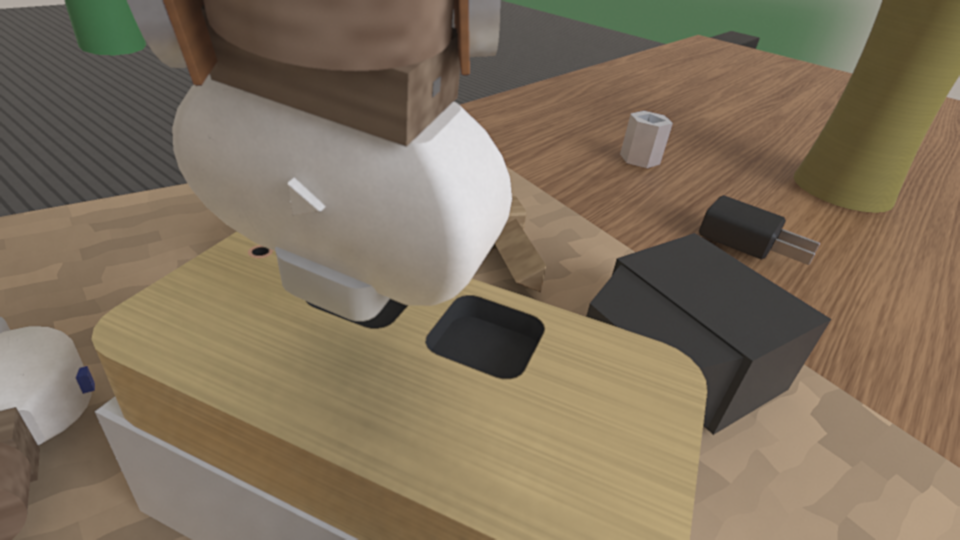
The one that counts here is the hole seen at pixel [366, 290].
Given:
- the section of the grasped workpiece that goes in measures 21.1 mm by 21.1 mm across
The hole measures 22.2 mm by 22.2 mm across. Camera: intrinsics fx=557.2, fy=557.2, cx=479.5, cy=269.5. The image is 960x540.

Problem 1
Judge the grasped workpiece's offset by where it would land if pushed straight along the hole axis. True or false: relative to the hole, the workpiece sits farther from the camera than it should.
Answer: False
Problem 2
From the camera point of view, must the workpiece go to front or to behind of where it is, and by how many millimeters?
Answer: To behind, 10.5 mm
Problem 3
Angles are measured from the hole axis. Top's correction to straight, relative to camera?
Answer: 8.9° away from the camera.
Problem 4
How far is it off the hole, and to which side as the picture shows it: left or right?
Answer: 3.3 mm to the left
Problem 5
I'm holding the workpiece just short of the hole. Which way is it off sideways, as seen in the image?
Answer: Left.
